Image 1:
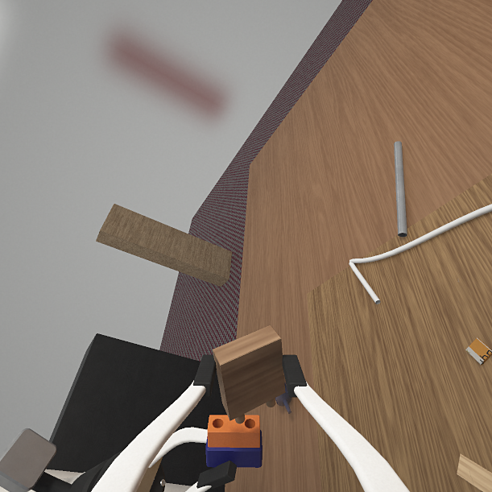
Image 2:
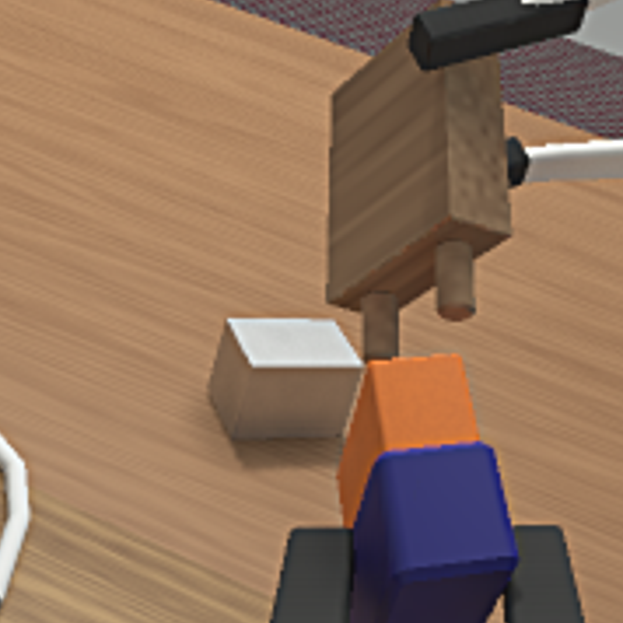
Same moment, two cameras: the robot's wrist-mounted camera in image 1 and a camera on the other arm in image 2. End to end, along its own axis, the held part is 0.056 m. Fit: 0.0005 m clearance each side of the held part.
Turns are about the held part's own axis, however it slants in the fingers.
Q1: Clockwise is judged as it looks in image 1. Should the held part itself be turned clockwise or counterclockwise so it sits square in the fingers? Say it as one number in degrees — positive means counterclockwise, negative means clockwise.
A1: -25
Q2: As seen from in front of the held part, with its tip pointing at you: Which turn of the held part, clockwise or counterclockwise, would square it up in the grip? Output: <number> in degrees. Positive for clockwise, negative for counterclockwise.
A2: -25
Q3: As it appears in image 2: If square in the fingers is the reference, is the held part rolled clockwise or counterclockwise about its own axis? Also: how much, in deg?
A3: Clockwise, 25°
